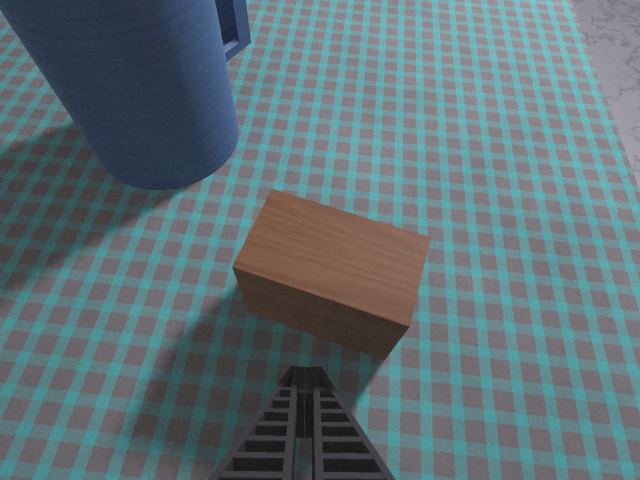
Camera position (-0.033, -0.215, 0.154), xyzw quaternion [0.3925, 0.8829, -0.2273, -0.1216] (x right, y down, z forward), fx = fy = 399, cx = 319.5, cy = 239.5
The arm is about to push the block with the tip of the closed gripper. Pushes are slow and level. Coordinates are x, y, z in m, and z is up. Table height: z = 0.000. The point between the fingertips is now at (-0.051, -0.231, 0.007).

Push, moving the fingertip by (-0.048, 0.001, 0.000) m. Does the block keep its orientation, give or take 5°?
No.
